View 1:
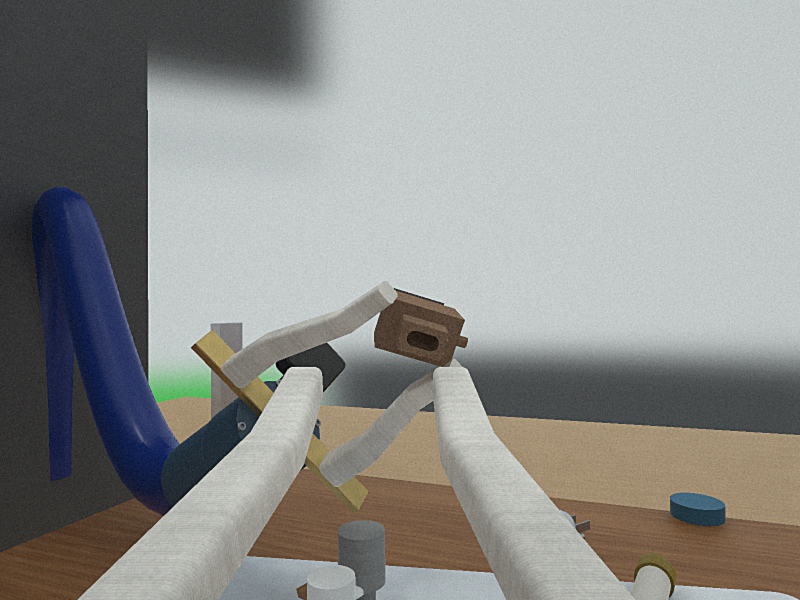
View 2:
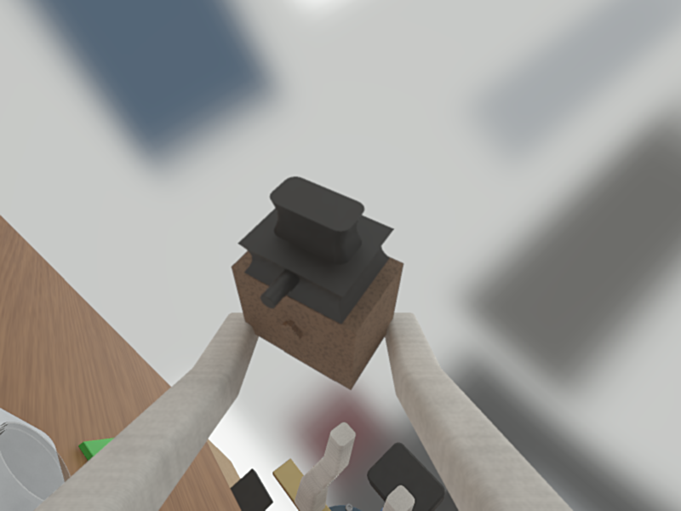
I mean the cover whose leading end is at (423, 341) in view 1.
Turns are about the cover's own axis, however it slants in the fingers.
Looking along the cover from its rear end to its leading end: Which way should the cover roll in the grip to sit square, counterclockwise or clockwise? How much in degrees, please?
counterclockwise, 31.5 degrees
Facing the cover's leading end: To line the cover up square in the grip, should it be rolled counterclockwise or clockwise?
clockwise
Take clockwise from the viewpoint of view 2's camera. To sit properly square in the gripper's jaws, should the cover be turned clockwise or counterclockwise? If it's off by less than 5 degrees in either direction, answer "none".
counterclockwise
